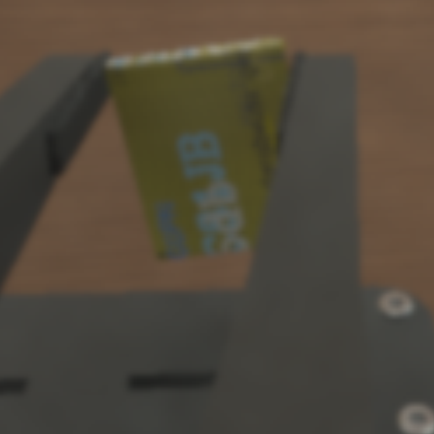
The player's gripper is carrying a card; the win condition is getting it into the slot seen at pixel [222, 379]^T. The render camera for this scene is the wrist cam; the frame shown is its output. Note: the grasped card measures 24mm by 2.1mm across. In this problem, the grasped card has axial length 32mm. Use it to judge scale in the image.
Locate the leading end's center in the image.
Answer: (240,247)
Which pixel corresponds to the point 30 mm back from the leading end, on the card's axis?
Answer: (197,65)
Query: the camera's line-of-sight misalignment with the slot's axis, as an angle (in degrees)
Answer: 47.4 deg
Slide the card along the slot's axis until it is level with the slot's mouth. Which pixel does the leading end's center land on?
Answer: (238,301)
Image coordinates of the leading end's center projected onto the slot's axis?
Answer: (224,319)
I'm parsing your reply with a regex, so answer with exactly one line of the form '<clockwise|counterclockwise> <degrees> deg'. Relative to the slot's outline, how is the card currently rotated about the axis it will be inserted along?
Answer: clockwise 6.9 deg
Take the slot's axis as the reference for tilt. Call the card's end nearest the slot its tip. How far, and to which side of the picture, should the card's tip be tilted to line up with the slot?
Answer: 12.7° to the left
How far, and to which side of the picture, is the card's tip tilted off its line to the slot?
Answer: 12.7° to the right
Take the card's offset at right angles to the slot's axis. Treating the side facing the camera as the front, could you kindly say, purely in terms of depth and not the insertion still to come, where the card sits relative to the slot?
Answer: Behind it
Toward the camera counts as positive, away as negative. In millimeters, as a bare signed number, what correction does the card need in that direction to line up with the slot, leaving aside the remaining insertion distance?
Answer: 15
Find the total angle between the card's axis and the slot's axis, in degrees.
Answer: 12.8 deg
